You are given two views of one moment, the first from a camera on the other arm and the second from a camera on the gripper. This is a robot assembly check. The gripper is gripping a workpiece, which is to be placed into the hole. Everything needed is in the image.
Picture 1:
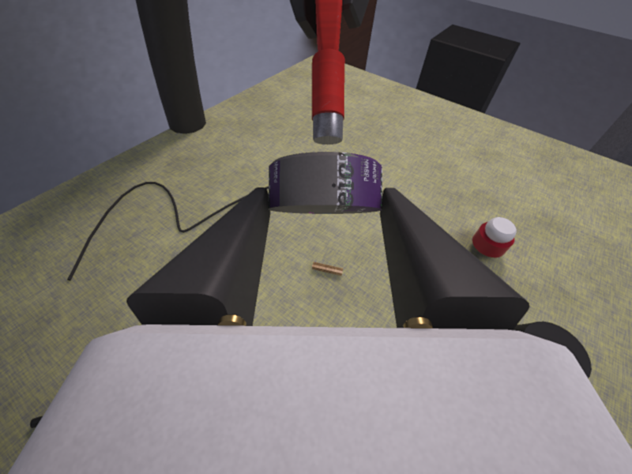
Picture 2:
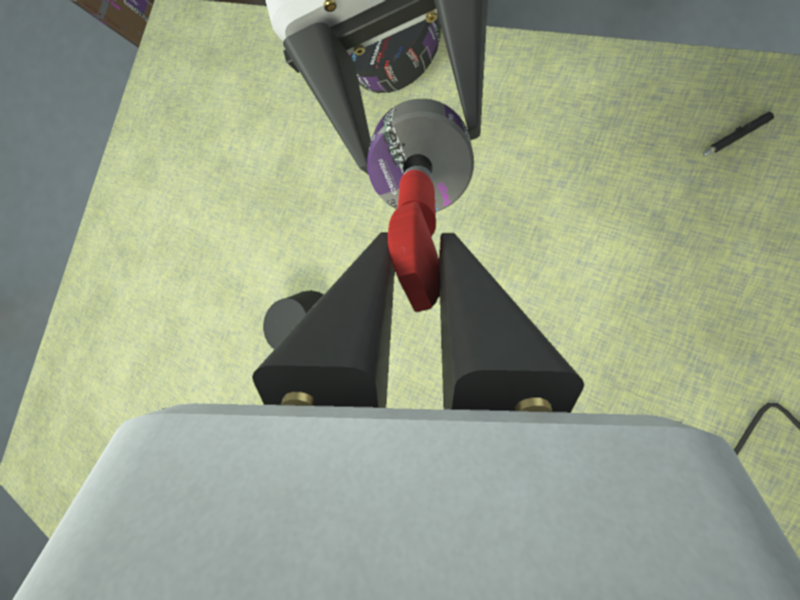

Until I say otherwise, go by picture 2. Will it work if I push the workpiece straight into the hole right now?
Yes. It's lined up and straight, so push it straight in.
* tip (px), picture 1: [327, 140]
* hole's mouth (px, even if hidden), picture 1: [327, 165]
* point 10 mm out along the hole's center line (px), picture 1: [327, 137]
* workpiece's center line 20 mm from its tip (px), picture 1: [328, 84]
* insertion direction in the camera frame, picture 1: [-0.01, 1.00, 0.01]
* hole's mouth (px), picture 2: [417, 168]
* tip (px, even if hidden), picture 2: [417, 179]
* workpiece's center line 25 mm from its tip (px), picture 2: [416, 216]
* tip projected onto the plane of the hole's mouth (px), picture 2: [417, 168]
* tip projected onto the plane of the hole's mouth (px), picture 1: [327, 165]

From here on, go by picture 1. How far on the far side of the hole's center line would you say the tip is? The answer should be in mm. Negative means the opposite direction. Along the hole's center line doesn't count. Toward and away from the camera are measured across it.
0
